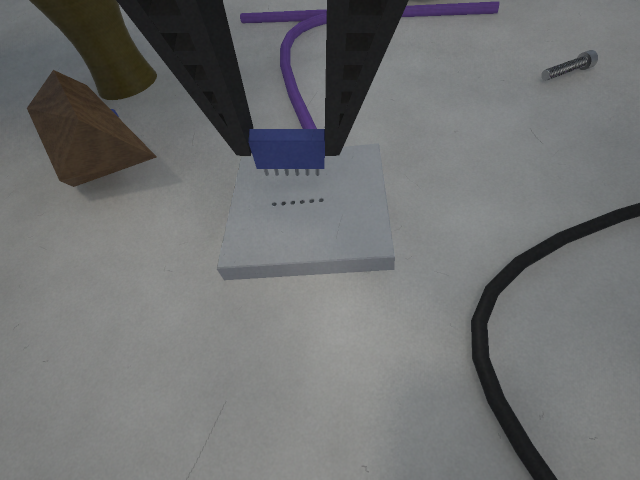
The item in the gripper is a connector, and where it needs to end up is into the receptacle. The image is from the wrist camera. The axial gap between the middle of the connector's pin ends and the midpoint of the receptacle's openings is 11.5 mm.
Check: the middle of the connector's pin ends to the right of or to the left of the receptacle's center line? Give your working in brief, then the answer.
Lower end at (292, 174), receptacle at (297, 202)
Gap along the axis ≈ 11.5 mm
Pushed straight in, it lands at (298, 197)
Its miss has a component of 2.1 px to the right
Scale that way ≈ 2.72 px/mm
Offset = 2.1 / 2.72 = 0.8 mm
So: right
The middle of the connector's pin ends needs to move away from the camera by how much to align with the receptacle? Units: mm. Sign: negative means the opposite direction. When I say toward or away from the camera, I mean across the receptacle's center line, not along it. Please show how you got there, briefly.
Lower end at (292, 174), receptacle at (297, 202)
Gap along the axis ≈ 11.5 mm
Pushed straight in, it lands at (298, 197)
Its miss has a component of 4.2 px further from the camera
Scale that way ≈ 1.93 px/mm
Offset = 4.2 / 1.93 = 2.2 mm
So: -2.2
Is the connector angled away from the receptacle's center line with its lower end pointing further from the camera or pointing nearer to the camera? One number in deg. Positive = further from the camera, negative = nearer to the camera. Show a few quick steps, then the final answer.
Lower end at (292, 174)
20 mm back along its center line: (287, 138)
If it were straight, that would be at (279, 124)
The difference has a component of 12.3 px nearer to the camera
At about 1.99 px/mm, that's 12.3 / 1.99 = 6.2 mm
Its top leans asin(6.2 / 20) = 18° that way, so its lower end points further from the camera
So: 18
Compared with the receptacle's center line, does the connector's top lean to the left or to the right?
right
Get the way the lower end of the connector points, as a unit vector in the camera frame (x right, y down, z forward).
[0.00, 0.35, 0.94]
